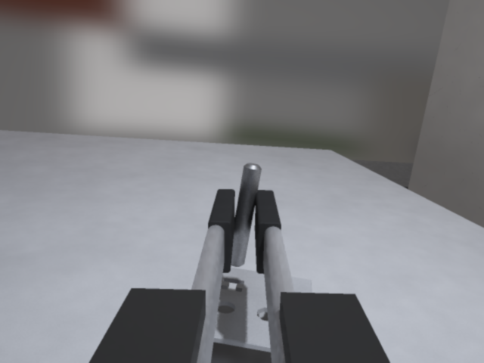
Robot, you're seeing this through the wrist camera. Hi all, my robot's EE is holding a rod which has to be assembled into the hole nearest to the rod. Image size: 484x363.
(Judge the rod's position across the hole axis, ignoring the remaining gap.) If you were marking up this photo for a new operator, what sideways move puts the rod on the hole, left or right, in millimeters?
Left, 3 mm
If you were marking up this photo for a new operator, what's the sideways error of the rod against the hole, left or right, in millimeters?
Right, 3 mm
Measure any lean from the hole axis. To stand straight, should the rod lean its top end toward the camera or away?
toward
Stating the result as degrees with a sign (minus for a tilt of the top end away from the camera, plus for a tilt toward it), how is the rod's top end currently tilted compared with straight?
-2°
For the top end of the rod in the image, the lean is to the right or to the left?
right
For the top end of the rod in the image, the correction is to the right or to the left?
left
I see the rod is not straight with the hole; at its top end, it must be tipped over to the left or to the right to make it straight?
It must be tipped to the left.
